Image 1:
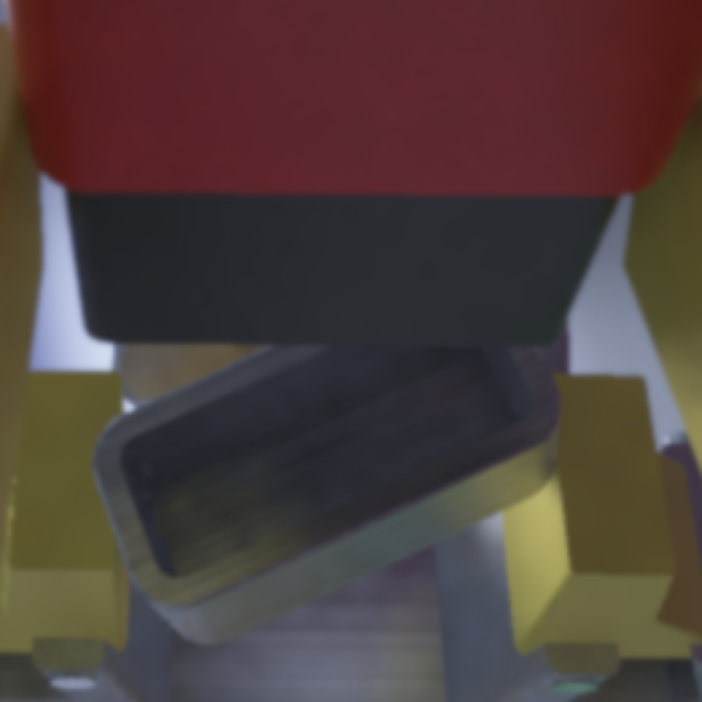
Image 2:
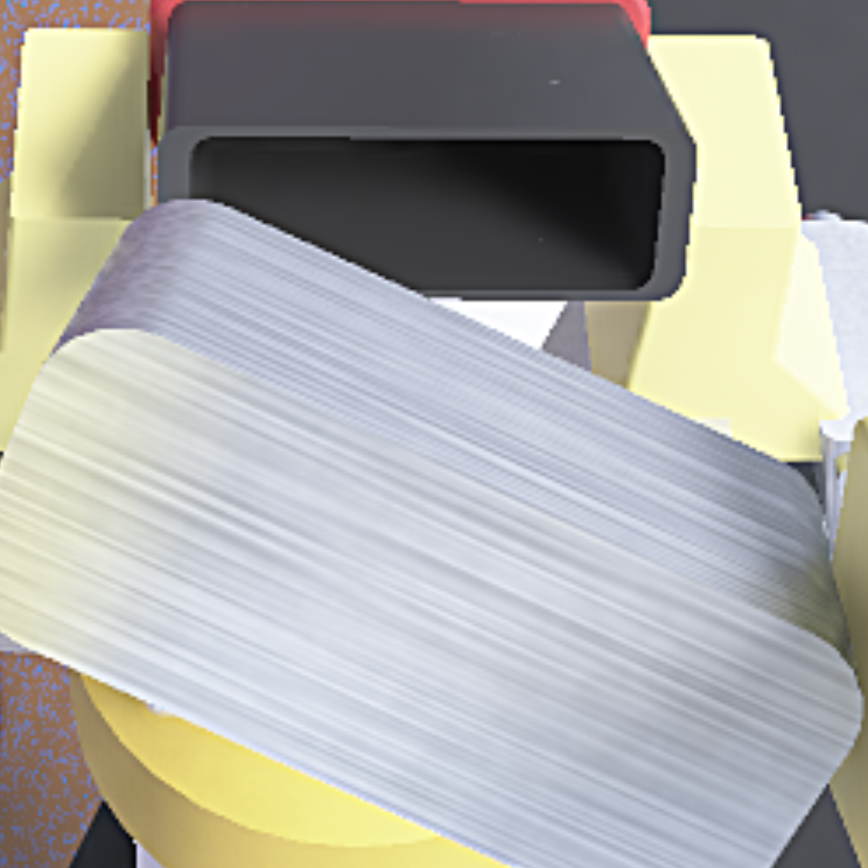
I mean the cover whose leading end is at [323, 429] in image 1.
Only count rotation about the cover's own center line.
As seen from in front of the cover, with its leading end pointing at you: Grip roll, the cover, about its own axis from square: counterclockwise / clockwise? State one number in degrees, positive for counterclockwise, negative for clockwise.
23
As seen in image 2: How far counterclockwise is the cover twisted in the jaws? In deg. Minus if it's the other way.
-23
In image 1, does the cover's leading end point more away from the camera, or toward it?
Toward
